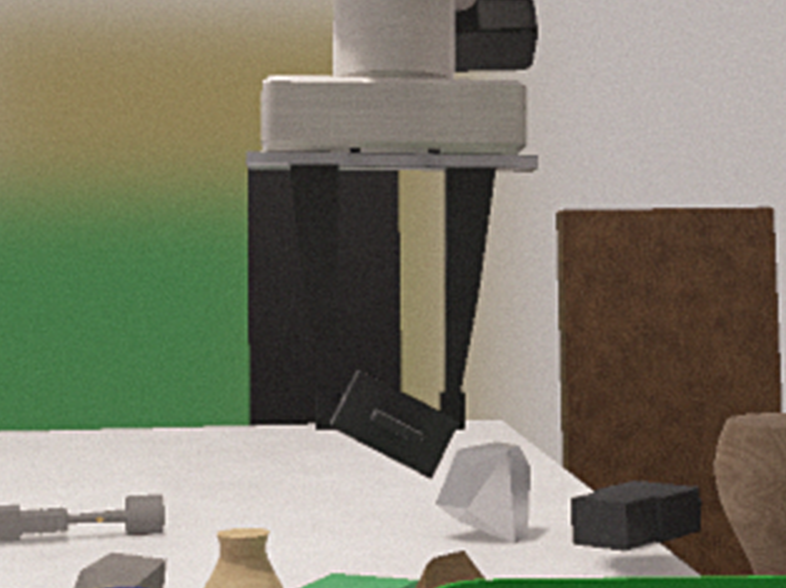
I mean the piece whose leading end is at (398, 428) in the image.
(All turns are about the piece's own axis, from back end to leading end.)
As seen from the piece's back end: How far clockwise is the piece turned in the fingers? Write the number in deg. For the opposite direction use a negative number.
-27
